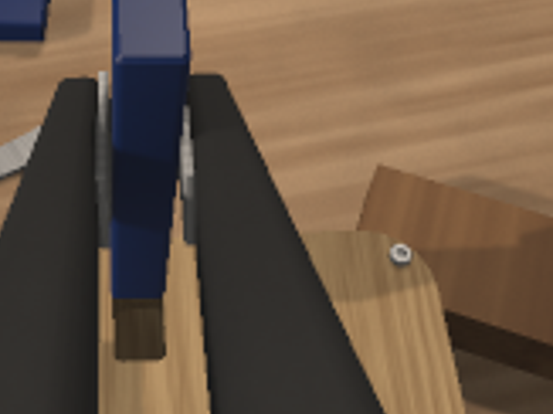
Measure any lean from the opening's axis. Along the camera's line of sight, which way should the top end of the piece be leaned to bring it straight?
Toward the camera
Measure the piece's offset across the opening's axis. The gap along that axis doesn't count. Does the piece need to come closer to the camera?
Yes.
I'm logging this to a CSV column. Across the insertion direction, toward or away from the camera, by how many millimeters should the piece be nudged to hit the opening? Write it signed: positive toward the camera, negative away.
1.7
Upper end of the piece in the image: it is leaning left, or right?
right
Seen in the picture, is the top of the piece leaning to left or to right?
right
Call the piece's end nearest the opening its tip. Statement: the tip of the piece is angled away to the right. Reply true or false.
false
